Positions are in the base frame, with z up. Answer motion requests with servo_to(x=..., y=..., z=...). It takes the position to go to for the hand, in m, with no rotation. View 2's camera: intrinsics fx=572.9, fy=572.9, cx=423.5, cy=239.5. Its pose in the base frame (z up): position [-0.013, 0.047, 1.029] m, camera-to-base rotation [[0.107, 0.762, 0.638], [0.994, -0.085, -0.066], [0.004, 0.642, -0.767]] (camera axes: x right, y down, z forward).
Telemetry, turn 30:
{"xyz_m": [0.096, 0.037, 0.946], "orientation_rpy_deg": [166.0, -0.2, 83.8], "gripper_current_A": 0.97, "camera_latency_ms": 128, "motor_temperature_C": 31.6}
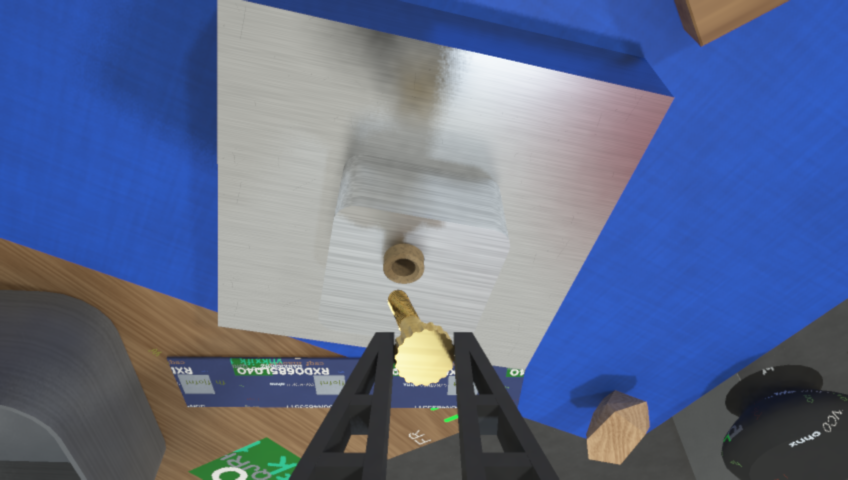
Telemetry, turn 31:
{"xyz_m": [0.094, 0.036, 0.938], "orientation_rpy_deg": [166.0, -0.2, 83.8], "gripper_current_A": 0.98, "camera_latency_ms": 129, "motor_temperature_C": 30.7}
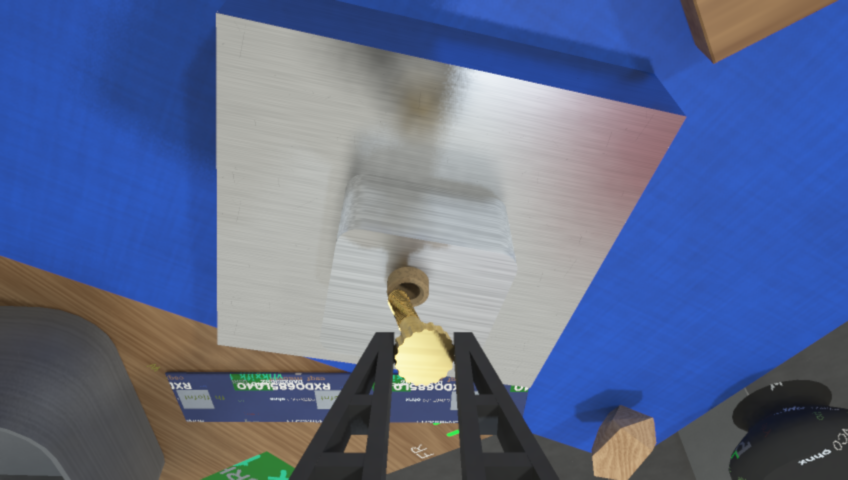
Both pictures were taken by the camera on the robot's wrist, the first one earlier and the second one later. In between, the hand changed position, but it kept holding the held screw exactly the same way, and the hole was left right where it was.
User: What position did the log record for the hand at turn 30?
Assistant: [0.096, 0.037, 0.946]
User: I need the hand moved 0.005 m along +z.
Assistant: servo_to(x=0.094, y=0.036, z=0.943)
